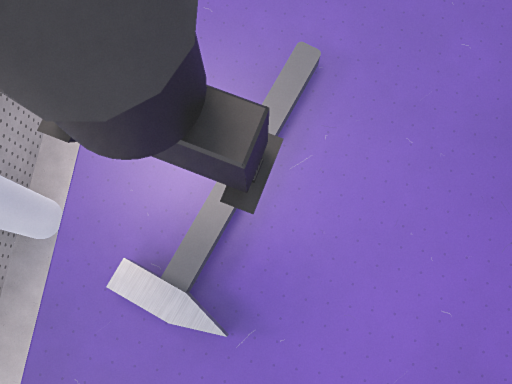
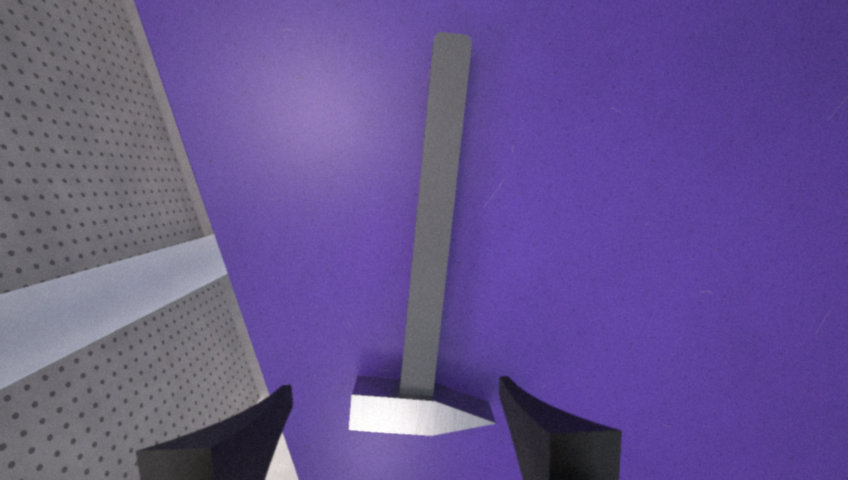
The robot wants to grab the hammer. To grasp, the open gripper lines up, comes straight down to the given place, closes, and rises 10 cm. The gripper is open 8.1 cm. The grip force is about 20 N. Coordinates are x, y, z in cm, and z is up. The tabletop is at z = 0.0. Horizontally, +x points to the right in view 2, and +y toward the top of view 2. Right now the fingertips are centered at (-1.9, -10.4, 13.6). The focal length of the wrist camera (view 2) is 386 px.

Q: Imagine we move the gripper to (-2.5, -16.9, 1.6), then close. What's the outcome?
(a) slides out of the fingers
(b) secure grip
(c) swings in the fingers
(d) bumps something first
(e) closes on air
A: b

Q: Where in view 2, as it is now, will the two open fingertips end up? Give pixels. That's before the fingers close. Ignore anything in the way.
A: (340, 386) and (451, 382)

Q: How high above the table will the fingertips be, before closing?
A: 1.6 cm

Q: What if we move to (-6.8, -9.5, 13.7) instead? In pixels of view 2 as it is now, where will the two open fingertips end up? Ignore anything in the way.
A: (159, 378) and (372, 370)

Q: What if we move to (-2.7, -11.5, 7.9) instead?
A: (312, 356) and (461, 350)

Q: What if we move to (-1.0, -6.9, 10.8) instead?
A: (327, 287) and (507, 281)

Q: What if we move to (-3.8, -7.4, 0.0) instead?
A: (322, 253) and (434, 249)
